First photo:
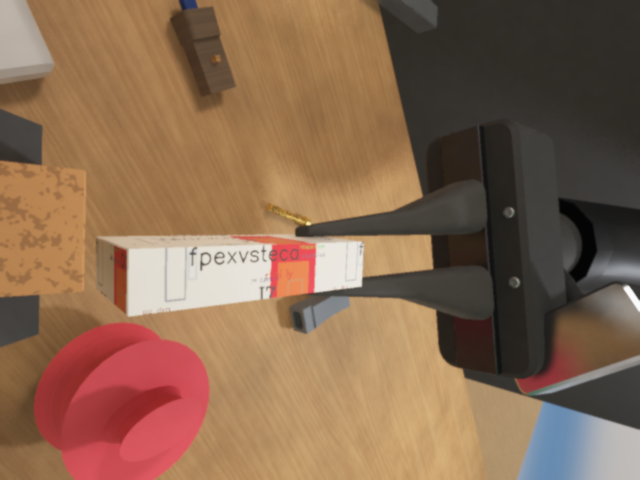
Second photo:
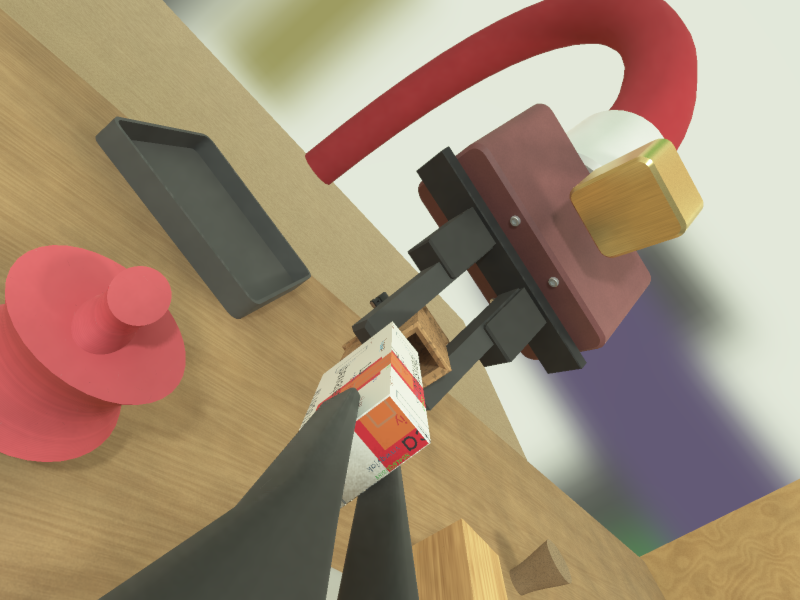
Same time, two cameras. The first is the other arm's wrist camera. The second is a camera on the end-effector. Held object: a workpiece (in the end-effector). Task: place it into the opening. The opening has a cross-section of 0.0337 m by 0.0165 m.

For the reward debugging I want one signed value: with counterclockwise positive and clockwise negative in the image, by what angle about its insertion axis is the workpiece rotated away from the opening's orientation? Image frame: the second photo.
4°

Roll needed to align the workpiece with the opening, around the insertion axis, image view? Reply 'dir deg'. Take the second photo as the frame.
cw 4

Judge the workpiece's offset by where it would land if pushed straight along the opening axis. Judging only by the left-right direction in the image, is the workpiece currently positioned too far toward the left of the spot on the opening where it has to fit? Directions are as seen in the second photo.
Yes

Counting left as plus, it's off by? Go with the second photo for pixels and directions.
8.4 mm

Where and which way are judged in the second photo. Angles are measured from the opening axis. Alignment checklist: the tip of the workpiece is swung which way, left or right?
left

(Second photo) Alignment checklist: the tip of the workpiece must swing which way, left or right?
right

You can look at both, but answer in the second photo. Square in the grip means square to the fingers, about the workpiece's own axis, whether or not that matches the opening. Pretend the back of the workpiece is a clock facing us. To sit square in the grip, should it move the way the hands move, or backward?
It should move the way the hands move, 9°.

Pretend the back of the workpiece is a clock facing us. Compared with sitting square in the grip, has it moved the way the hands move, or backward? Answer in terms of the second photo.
It has moved backward, 9°.

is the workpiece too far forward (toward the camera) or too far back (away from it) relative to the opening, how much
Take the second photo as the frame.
too far forward, 5.6 mm

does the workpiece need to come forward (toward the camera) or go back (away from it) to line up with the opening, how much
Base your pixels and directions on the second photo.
back, 5.6 mm

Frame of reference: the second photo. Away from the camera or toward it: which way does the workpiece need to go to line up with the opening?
away
